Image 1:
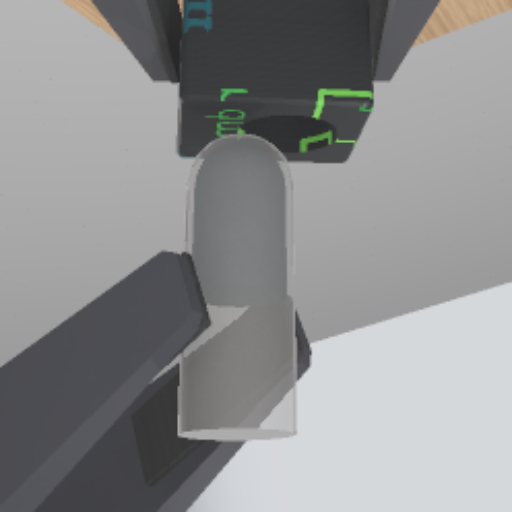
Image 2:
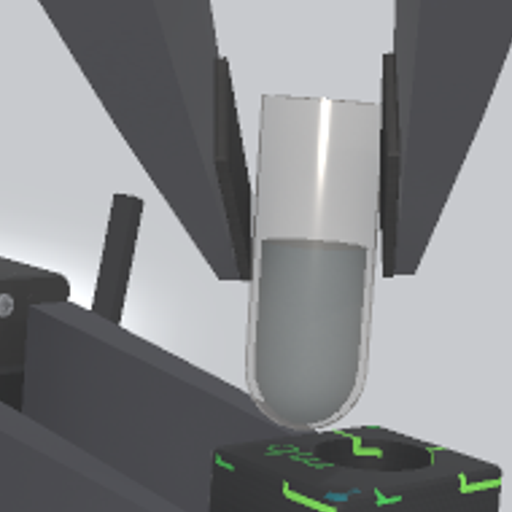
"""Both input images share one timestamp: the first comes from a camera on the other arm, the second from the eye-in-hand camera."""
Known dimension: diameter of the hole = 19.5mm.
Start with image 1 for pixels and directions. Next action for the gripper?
Shift the held tube 8 mm right and 8 mm away from the camera. Then slide it straight in.
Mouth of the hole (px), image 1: (287, 134)
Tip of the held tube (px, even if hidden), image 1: (240, 138)
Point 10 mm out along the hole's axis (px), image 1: (287, 185)
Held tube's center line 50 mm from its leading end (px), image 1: (237, 433)
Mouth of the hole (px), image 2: (373, 454)
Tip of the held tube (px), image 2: (302, 427)
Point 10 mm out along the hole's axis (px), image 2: (378, 391)
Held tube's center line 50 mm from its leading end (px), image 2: (324, 101)
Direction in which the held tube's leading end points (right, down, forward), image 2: [-0.08, 0.99, 0.12]
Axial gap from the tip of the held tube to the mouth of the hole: 4 mm
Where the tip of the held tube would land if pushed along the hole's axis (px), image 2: (300, 450)
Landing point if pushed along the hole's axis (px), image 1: (241, 119)
